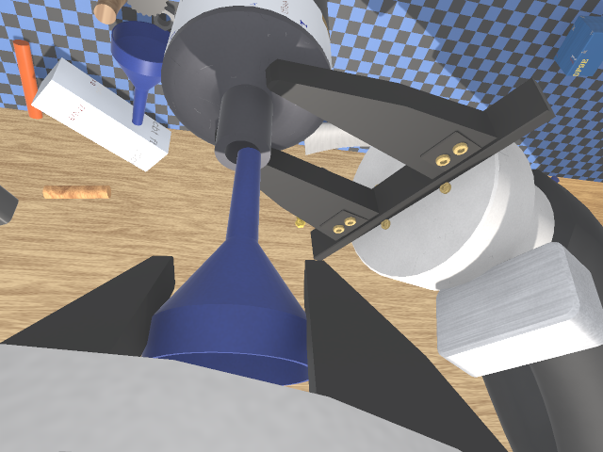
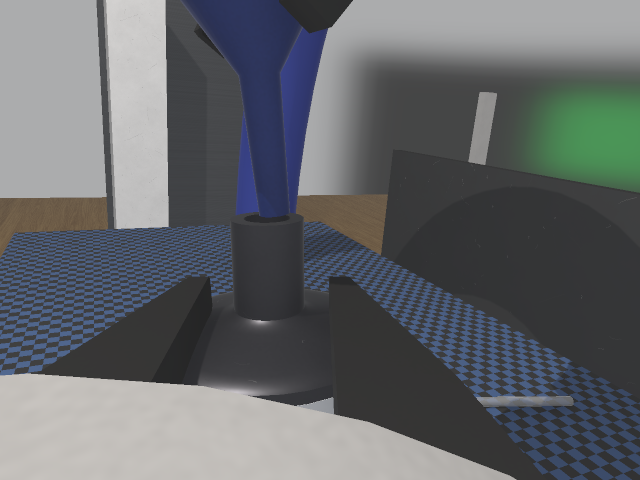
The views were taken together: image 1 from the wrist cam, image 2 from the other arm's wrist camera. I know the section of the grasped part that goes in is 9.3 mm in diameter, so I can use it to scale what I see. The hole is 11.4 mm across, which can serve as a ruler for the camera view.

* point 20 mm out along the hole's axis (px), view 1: (237, 202)
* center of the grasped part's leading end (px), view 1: (249, 155)
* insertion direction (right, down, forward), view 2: [0.00, 0.97, 0.24]
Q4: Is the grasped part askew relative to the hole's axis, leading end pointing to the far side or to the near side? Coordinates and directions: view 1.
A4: near side
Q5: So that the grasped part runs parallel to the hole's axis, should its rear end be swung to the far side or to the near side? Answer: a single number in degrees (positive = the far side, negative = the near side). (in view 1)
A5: -5
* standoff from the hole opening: 1 mm
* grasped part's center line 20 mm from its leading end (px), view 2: (265, 128)
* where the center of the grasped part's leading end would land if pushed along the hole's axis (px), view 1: (249, 151)
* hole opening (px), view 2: (267, 218)
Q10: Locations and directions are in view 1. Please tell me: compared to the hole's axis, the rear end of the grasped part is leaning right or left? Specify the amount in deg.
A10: 0°
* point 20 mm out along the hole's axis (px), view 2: (264, 134)
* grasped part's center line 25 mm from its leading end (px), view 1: (243, 223)
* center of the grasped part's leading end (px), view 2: (274, 213)
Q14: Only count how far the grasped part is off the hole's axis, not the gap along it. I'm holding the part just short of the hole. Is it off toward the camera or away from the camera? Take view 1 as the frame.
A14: It's off toward the camera.
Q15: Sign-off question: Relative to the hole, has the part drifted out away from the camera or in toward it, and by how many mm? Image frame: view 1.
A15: In toward the camera, 1 mm
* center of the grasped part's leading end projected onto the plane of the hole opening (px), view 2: (274, 219)
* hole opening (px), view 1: (242, 153)
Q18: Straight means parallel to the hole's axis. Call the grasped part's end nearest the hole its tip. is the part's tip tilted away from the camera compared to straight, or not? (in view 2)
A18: yes
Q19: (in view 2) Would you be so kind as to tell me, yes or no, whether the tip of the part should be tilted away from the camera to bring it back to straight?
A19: No
